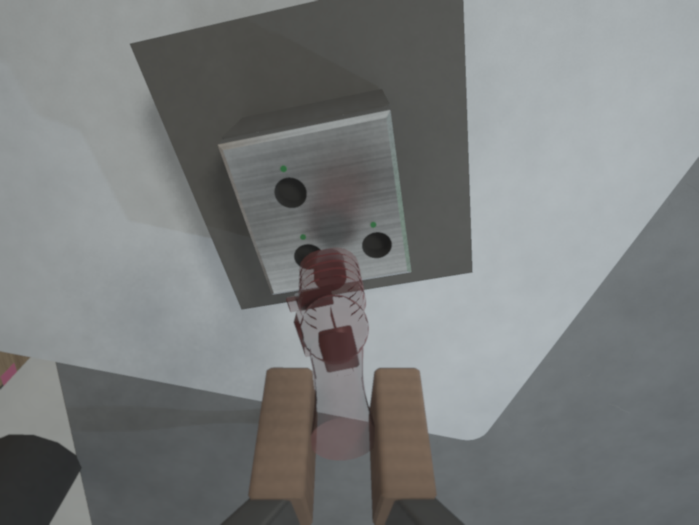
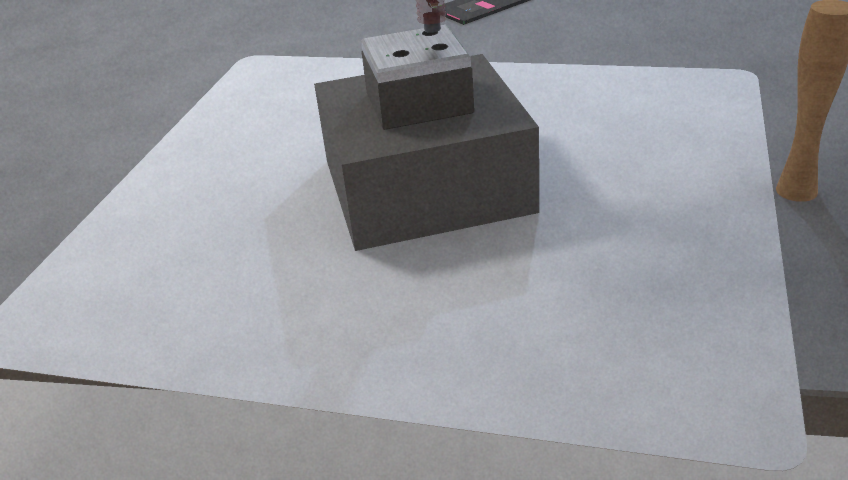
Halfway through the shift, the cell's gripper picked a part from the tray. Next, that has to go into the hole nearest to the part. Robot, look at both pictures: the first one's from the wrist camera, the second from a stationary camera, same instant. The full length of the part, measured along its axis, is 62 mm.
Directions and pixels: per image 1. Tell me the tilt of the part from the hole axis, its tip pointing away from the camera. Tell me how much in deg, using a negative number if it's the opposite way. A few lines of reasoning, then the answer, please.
Tip at [328, 261]
50 mm back along its center line: [339, 386]
If it were straight, that would be at [320, 387]
The difference has a component of 2.1 px nearer to the camera
At about 3.37 px/mm, that's 2.1 / 3.37 = 0.6 mm
Its rear end leans asin(0.6 / 50) = 1° that way, so its tip points further from the camera
Answer: 1
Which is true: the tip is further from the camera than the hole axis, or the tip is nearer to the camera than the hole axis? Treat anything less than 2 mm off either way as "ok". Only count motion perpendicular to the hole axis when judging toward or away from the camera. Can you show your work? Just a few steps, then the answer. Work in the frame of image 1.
Image 1: tip at [328, 261], hole at [308, 257]
Image 2: tip at [432, 30], hole at [439, 46]
Let g be the gap along the axis, d the offset away from image 1's camera, and s the offset to the right in image 1
s ≈ 6.6 mm
In image 1 it looks 0.3 mm out along the axis: 0.52 g + 0.86 d - 0.04 s = 0.3
In image 2 it looks 9.9 mm out along the axis: 0.92 g - 0.04 d + 0.39 s = 9.9
Solving: g = 7.8 mm, d = -4.1 mm
Answer: Nearer
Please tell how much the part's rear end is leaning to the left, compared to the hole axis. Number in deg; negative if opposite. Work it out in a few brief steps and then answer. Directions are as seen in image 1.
Tip at [328, 261]
50 mm back along its center line: [339, 386]
If it were straight, that would be at [320, 387]
The difference has a component of 19.1 px to the right
At about 4.86 px/mm, that's 19.1 / 4.86 = 3.9 mm
Its rear end leans asin(3.9 / 50) = 4° that way, so its tip points to the left
Answer: -4
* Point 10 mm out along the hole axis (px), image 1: [306, 273]
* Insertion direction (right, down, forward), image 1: [-0.01, -0.52, 0.85]
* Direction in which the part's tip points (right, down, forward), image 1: [-0.09, -0.52, 0.85]
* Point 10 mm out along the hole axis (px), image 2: [438, 30]
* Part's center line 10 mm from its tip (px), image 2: [431, 13]
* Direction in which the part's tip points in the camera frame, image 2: [0.08, 0.85, 0.51]
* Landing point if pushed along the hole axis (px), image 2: [433, 42]
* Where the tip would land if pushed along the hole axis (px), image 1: [329, 248]
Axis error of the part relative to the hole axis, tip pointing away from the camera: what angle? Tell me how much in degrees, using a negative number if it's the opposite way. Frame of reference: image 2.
-5
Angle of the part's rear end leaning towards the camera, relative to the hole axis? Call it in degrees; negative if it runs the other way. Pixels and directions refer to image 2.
-5
